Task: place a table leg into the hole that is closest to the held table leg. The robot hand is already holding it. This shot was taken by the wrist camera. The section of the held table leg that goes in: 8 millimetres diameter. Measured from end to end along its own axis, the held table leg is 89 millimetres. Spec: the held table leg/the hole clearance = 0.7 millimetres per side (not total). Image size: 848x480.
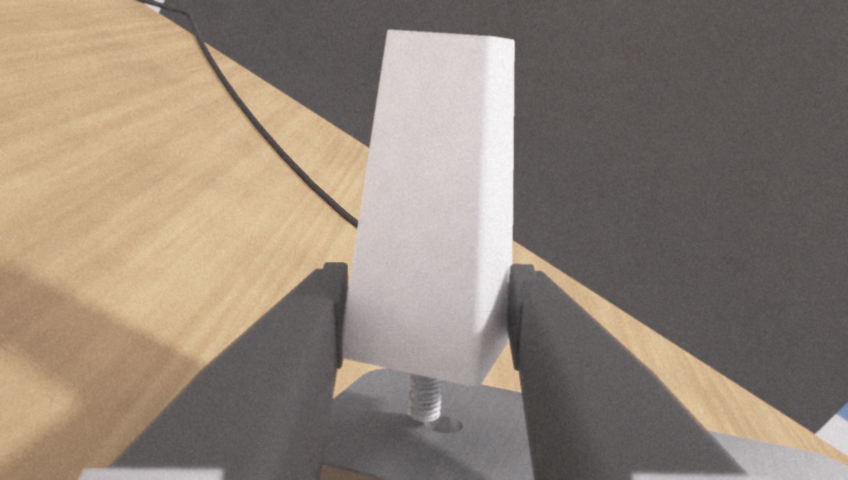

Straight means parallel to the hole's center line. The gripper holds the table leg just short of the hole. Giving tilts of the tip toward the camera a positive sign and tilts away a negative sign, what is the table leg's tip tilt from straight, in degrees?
-4°

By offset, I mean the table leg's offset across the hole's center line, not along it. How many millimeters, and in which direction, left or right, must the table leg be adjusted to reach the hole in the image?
5.1 mm, right

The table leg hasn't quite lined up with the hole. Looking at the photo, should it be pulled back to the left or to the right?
It should be pulled back to the right.

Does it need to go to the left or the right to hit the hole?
right
